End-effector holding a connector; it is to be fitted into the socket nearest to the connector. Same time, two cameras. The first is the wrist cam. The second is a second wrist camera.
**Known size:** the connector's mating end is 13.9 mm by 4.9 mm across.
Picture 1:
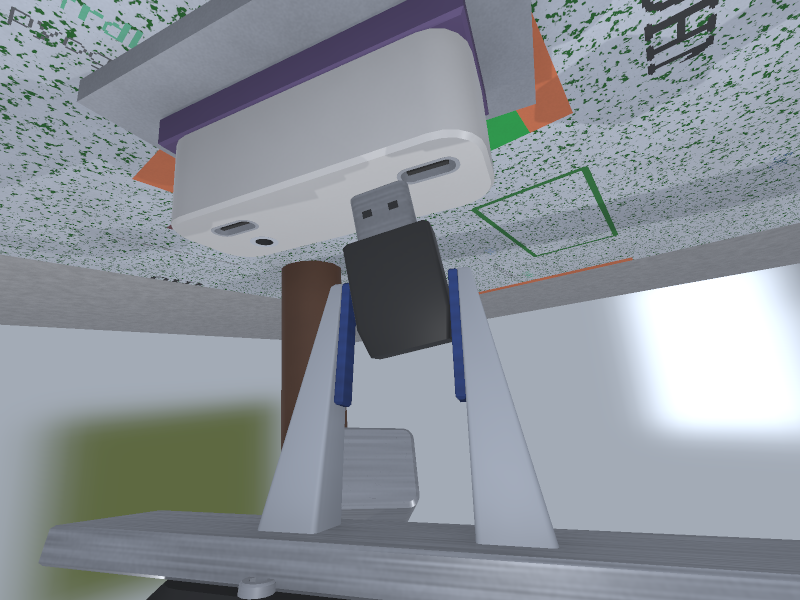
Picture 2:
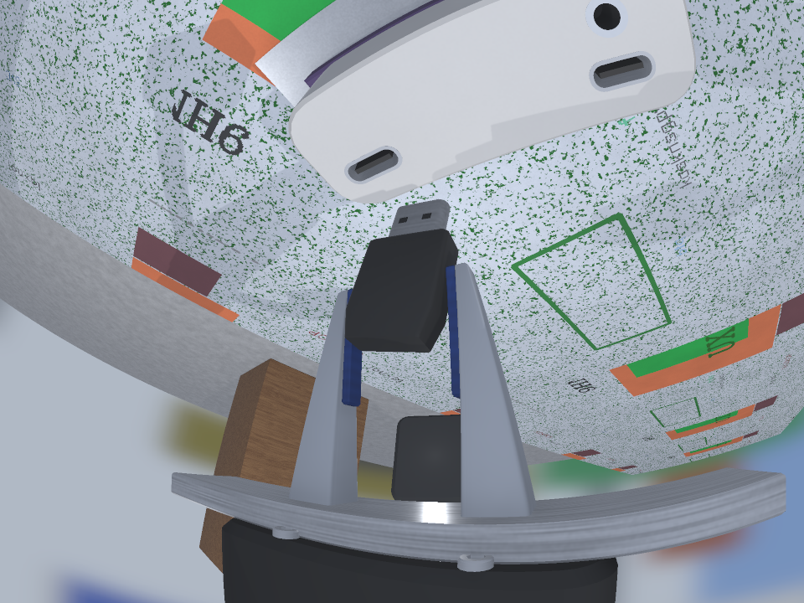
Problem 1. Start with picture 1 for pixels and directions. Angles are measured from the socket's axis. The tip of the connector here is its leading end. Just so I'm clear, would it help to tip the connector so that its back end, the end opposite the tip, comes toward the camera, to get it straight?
No

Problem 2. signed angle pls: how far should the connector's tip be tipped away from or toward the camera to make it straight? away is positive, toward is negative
-2°

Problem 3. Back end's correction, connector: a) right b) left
b

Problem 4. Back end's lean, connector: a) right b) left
a

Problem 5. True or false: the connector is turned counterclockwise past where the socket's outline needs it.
False

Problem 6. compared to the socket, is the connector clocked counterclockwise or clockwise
clockwise

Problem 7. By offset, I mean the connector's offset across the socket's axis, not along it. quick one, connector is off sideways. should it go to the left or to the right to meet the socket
to the right

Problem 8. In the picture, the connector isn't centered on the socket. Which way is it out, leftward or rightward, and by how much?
Leftward, 12 mm

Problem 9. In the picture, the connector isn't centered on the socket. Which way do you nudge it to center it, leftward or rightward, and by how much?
Rightward, 12 mm

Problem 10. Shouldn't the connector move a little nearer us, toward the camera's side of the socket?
No
